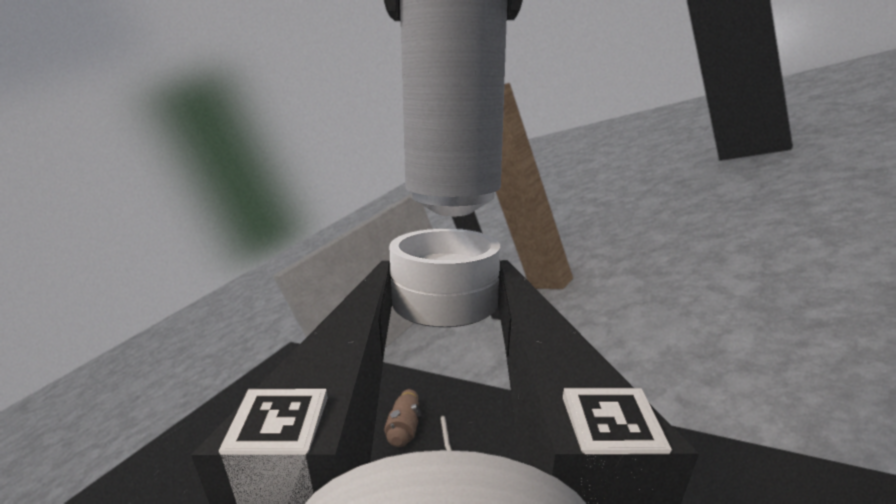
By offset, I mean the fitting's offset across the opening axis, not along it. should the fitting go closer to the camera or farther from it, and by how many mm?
closer to the camera, 7.5 mm
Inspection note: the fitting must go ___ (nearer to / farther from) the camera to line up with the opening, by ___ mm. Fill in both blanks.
Nearer to, 7.5 mm
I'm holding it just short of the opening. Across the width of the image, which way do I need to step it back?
To the left.
